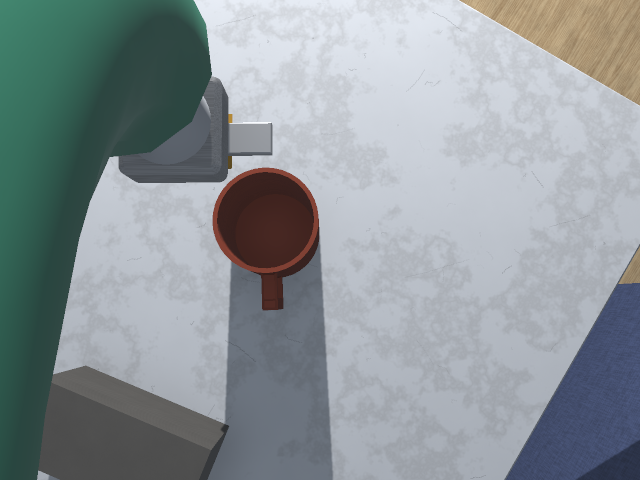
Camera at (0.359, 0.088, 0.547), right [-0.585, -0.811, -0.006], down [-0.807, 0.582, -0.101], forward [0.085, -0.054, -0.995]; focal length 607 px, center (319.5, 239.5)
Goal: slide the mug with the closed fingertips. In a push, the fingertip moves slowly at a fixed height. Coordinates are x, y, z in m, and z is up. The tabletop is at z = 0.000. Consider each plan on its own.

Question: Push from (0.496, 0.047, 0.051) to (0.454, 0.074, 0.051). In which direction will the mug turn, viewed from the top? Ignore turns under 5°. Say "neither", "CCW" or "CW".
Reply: neither

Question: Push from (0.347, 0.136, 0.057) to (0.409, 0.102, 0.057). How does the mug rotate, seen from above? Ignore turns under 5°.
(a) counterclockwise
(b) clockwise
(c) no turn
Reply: c
